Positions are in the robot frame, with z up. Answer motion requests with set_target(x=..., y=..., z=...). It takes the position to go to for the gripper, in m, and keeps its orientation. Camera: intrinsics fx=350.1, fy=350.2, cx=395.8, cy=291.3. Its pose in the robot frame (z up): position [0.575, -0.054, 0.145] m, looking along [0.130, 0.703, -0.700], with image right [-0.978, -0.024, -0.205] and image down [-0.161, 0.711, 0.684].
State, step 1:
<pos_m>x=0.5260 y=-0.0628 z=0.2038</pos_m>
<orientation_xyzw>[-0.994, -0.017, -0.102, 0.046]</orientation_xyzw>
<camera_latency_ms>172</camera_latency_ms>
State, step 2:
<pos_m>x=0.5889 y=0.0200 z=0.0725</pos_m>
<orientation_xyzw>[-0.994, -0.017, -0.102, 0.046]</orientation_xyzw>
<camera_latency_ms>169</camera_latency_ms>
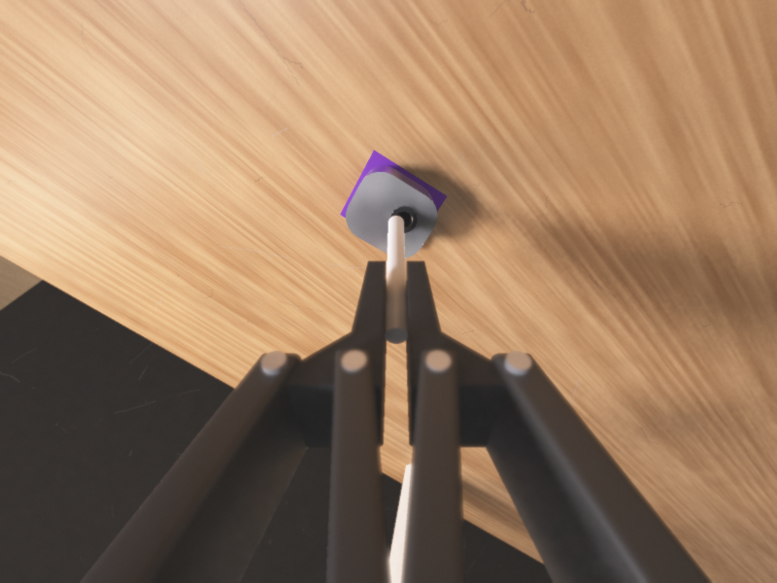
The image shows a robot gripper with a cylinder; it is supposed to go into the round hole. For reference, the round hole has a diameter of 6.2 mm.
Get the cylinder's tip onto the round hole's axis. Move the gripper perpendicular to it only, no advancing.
set_target(x=0.5860, y=0.0200, z=0.0720)
